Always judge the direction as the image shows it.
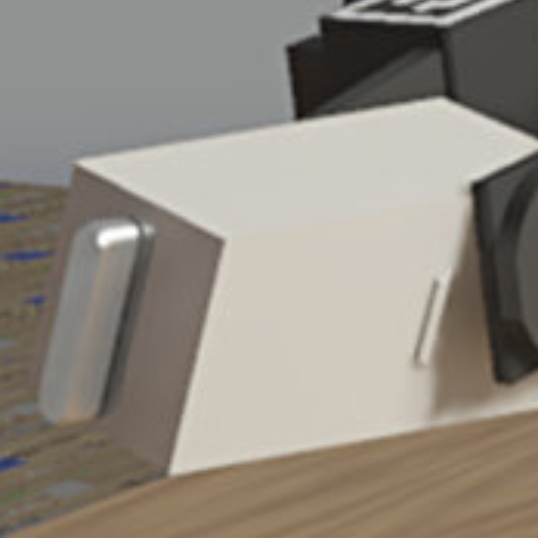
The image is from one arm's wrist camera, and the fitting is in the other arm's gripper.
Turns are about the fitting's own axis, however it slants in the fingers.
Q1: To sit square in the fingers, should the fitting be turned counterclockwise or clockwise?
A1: Counterclockwise
